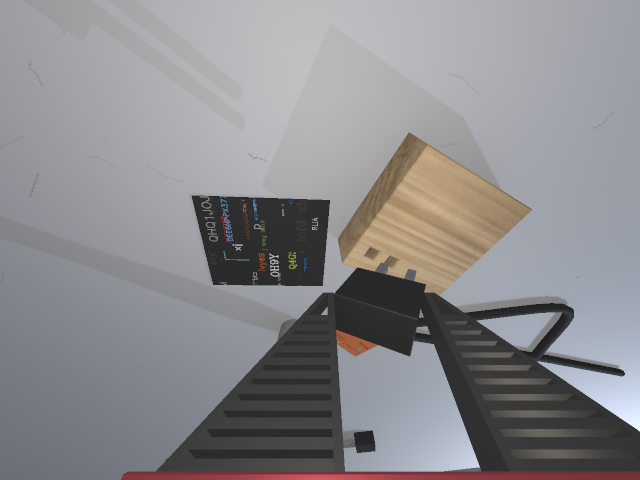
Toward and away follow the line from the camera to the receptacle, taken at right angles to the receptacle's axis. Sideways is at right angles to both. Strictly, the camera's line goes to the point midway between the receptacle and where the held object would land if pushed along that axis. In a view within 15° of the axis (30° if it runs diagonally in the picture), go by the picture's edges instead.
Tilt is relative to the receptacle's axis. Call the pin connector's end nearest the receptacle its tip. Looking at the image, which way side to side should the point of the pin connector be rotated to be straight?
Left
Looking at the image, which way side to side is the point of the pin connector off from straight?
Right
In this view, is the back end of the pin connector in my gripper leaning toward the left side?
Yes
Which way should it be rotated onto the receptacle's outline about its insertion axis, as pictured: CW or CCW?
CW
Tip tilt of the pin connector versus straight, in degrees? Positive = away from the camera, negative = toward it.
+27.4°
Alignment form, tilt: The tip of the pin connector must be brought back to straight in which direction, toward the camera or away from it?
The tip must be brought back 27.4° toward the camera.
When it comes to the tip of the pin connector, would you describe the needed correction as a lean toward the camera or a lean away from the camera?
Toward
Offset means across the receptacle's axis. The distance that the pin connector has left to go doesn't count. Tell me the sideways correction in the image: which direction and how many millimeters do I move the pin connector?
Left, 4.7 mm
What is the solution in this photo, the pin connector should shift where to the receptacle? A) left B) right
A
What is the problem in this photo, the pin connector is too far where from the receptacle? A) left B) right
B
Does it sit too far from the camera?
No.
